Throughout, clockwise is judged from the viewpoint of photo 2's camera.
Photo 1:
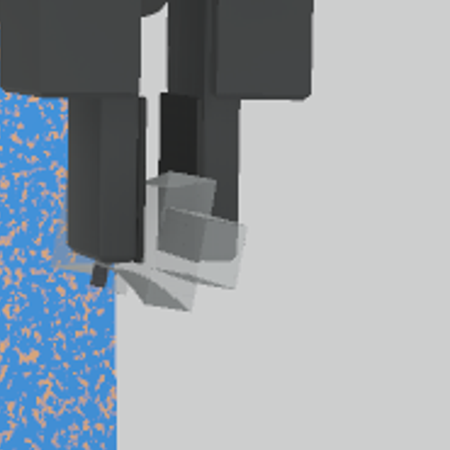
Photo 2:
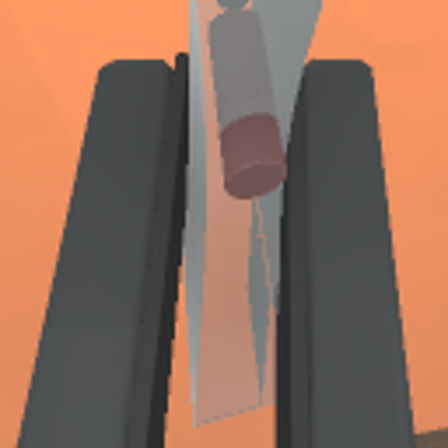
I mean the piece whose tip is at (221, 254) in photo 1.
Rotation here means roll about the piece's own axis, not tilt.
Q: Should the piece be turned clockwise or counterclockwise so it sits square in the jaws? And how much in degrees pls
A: 10° clockwise
